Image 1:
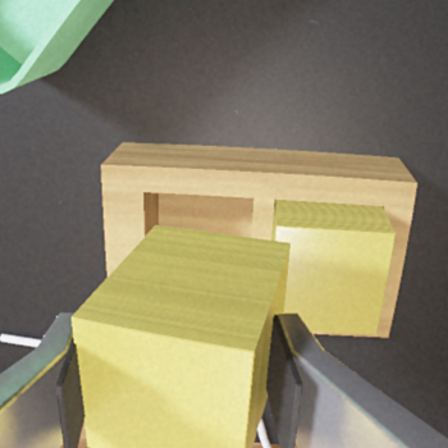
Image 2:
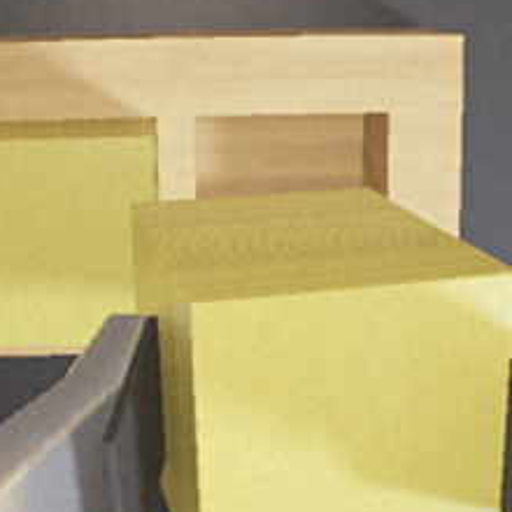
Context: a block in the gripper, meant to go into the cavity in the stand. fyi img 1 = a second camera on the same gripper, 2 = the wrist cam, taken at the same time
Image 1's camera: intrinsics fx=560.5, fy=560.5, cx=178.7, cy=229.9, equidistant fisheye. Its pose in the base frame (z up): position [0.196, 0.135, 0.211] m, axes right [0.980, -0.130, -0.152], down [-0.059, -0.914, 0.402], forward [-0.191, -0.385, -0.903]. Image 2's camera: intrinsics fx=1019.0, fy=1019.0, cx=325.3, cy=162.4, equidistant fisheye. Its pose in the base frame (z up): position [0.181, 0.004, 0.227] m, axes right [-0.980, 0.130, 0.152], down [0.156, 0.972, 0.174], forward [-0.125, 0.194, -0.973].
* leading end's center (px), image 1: (219, 293)
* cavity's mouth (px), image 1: (197, 245)
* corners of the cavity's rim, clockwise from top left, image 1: (143, 191), (253, 198), (248, 295), (145, 287)
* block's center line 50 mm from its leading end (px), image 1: (160, 406)
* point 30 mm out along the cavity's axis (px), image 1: (185, 286)
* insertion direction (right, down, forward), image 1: [0.15, -0.40, 0.90]
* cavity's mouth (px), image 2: (293, 210)
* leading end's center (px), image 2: (253, 310)
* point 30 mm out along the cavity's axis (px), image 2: (314, 248)
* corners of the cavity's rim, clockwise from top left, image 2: (193, 115), (389, 111), (387, 298), (198, 306)
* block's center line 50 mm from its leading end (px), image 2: (360, 444)
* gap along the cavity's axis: 43.7 mm
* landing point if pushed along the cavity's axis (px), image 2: (235, 242)
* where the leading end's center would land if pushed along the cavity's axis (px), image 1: (230, 231)
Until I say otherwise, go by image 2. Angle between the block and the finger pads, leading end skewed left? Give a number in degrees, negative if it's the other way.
+18
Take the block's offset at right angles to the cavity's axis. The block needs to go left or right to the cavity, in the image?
Right
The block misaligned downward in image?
Yes
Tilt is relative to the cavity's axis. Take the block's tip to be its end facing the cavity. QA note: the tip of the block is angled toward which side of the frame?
Left
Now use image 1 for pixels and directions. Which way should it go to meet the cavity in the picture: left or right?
Left
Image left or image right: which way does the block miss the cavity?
Image right
